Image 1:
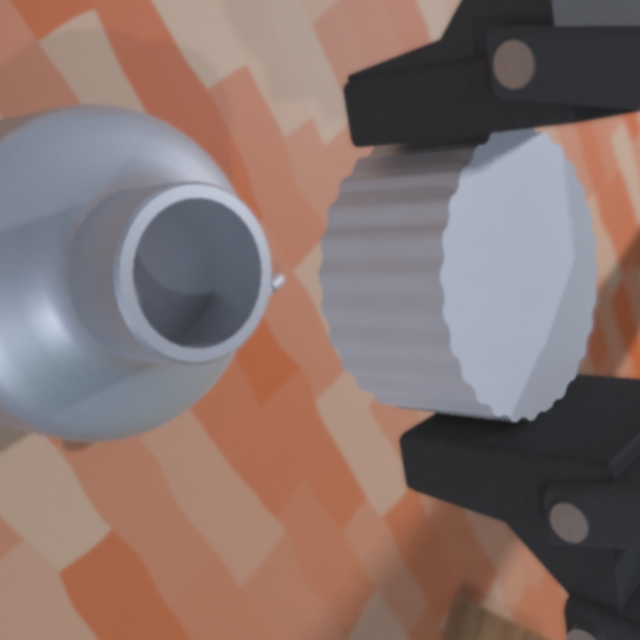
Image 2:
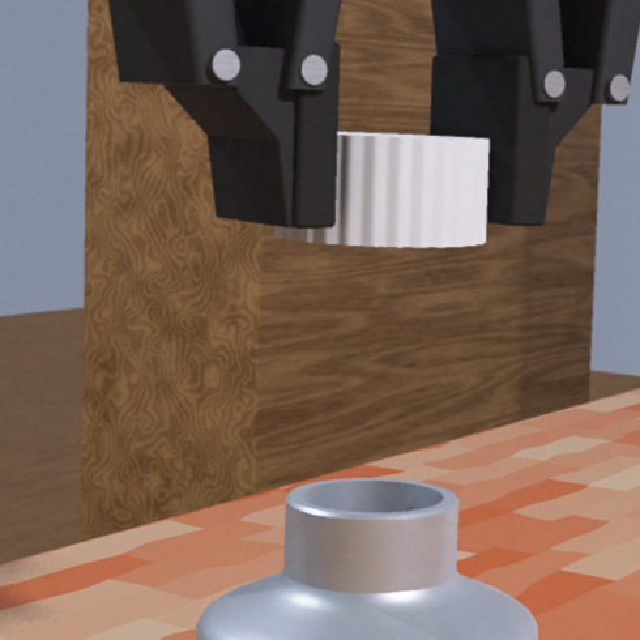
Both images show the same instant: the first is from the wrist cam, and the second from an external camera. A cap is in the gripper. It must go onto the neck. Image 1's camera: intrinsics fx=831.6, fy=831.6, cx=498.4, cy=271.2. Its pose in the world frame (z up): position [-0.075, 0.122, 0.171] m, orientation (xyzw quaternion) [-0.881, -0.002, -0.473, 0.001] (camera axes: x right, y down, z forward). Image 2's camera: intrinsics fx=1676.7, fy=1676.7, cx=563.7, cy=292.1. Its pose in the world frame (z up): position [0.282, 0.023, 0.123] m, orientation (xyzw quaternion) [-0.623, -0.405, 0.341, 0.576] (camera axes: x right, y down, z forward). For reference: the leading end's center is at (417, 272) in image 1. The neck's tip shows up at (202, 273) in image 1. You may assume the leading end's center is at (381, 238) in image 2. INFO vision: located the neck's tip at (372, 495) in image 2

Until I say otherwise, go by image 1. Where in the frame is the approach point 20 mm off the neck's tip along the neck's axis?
(287, 273)

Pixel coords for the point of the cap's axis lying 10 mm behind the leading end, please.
(478, 272)

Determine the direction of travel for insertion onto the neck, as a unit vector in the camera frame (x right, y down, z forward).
[-0.83, 0.00, 0.55]

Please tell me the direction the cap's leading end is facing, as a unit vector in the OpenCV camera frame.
[-0.83, 0.00, 0.55]

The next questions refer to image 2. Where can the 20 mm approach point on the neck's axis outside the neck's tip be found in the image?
(376, 382)

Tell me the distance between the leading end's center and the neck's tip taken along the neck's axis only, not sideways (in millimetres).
45.0

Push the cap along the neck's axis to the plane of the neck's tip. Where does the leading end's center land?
(373, 495)

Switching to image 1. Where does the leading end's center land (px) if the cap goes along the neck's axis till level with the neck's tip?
(201, 272)
